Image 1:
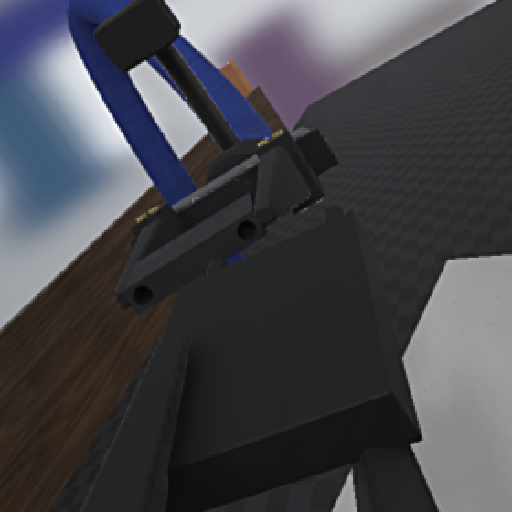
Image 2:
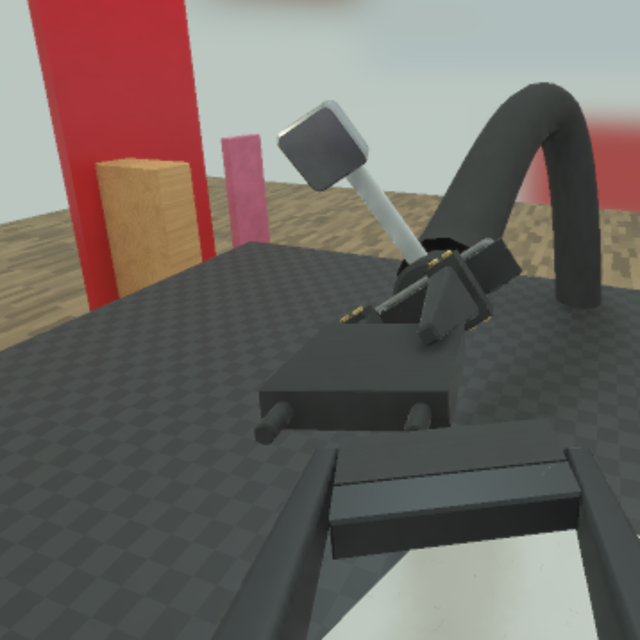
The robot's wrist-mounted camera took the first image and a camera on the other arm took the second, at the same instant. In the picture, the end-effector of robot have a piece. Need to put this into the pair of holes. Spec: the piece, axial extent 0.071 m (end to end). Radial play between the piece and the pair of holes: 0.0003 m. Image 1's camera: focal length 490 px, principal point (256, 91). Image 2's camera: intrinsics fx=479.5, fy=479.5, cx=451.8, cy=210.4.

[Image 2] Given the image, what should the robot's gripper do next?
Swing the piece's back end 13° left and 8° closer to the camera, pivoting on its leading end. Shift the piece 29.2 mm right and 5.5 mm closer to the camera. Then slide it straight in.

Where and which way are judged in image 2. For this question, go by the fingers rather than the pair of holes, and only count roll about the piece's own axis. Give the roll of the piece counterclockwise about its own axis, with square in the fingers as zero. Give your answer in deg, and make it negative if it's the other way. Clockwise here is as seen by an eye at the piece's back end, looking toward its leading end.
30
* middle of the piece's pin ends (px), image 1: (274, 239)
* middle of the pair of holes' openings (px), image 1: (194, 263)
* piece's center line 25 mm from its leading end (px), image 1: (271, 293)
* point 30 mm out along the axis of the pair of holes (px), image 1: (186, 306)
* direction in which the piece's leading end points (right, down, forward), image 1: [0.07, -0.31, 0.95]
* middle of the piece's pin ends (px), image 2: (337, 436)
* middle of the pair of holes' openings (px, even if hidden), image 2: (446, 444)
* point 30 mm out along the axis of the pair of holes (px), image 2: (436, 375)
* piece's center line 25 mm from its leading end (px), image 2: (363, 392)
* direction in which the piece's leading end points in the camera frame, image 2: [-0.11, 0.12, -0.99]
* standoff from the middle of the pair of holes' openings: 11.4 mm
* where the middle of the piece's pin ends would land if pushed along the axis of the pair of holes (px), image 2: (332, 468)
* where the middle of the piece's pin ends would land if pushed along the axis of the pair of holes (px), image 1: (272, 227)
